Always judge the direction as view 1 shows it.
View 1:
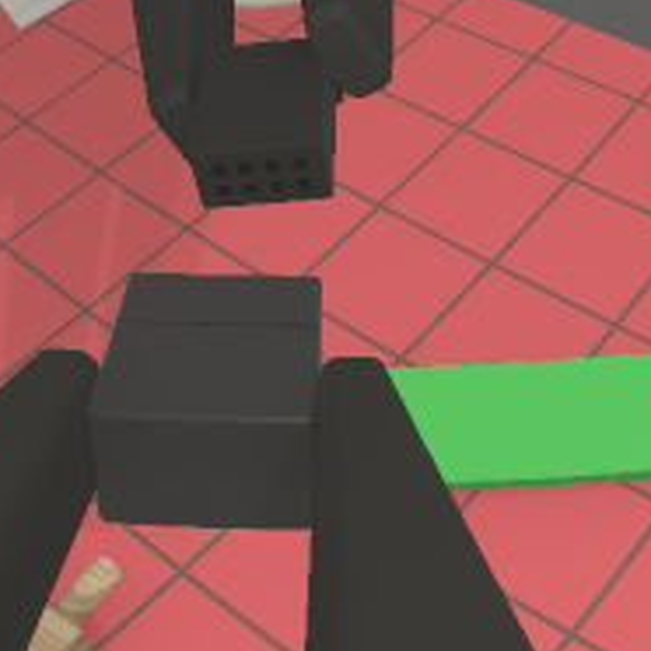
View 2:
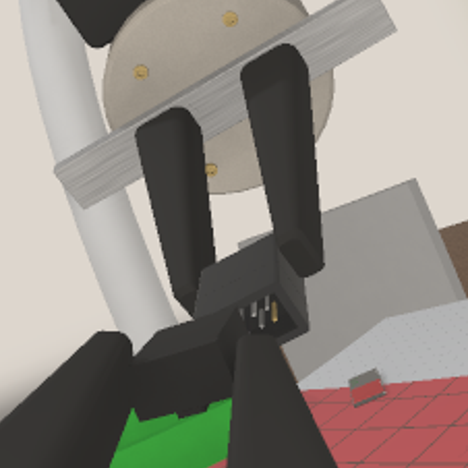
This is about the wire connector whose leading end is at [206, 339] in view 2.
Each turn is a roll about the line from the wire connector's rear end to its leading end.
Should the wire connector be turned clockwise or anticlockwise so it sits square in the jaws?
Anticlockwise

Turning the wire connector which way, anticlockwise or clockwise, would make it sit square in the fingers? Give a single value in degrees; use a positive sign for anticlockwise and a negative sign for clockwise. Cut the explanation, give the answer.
+21
